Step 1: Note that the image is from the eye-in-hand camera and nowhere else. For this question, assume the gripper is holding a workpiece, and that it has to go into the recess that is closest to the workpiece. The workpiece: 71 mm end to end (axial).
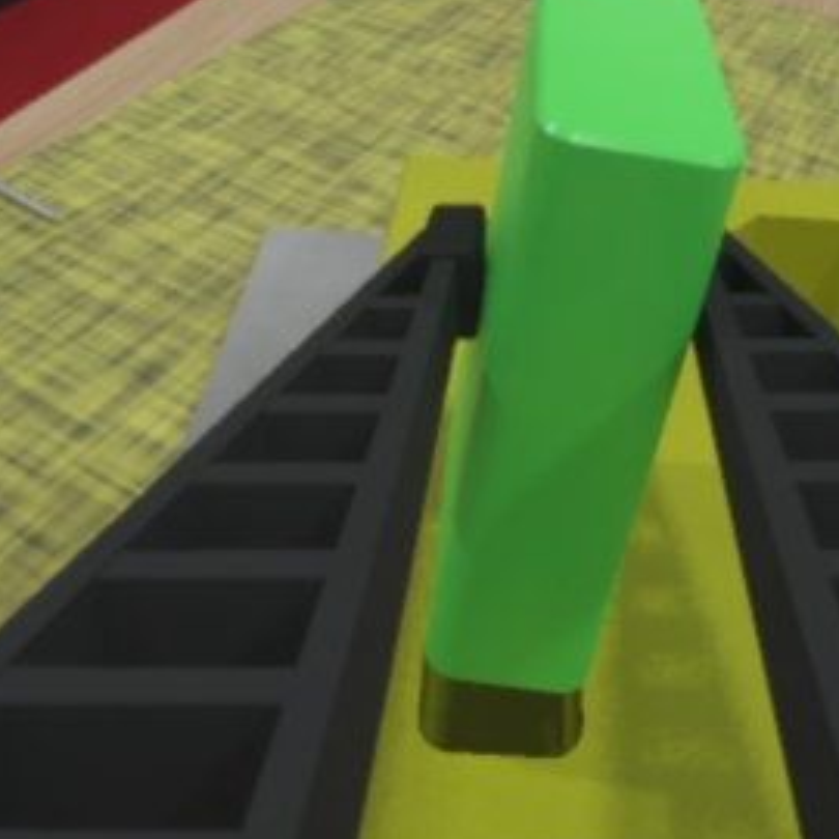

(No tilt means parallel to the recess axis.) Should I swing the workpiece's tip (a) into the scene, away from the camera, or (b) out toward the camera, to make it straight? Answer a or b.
a

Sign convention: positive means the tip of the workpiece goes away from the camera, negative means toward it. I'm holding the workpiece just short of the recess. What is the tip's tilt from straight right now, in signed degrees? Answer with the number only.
-3

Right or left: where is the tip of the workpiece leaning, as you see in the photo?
left

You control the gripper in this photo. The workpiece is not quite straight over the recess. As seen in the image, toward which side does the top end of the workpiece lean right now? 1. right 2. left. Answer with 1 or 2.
1

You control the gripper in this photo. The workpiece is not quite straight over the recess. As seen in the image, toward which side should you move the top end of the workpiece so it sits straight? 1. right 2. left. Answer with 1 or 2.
2
